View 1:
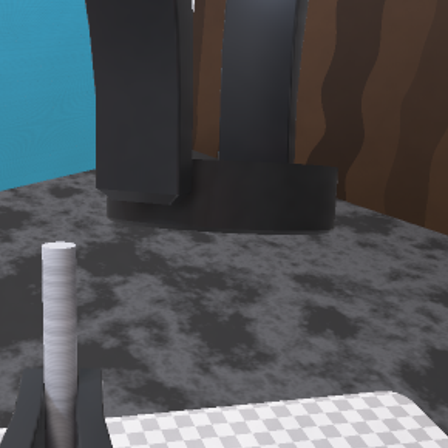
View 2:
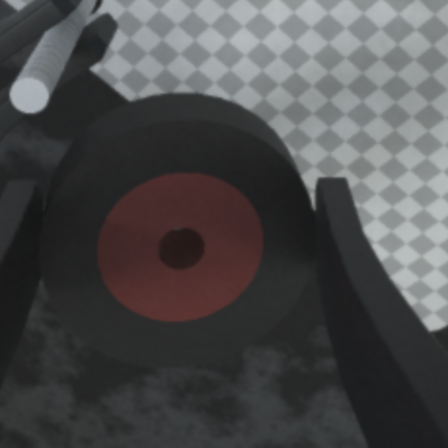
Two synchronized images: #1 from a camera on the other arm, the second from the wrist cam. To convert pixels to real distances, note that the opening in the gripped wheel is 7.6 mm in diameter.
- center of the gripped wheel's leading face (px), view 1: (216, 224)
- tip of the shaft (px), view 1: (58, 245)
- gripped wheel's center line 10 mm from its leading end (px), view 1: (218, 174)
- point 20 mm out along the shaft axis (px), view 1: (57, 139)
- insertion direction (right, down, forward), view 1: [0.01, 0.99, 0.15]
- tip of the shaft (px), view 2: (29, 95)
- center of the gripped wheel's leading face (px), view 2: (176, 210)
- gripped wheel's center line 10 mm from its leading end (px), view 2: (180, 241)
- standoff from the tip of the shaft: 2.5 mm
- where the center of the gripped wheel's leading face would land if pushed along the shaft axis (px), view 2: (177, 202)
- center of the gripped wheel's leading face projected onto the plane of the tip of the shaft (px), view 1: (216, 236)

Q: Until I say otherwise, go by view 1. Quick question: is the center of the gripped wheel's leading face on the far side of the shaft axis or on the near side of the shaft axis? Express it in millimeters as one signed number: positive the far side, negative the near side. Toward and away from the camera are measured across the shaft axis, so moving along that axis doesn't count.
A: 10.0

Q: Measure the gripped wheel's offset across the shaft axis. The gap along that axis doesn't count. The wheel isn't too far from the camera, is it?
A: Yes, it is.

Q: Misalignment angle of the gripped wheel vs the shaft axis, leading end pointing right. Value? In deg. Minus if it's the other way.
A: -2

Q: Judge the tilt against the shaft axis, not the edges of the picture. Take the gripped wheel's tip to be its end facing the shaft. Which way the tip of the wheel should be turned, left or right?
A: It should be turned to the right.

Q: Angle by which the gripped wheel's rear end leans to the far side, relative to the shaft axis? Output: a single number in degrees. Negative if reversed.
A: 6

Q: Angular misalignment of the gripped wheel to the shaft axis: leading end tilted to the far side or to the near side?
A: near side

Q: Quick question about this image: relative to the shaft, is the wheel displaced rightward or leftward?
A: It's displaced rightward.
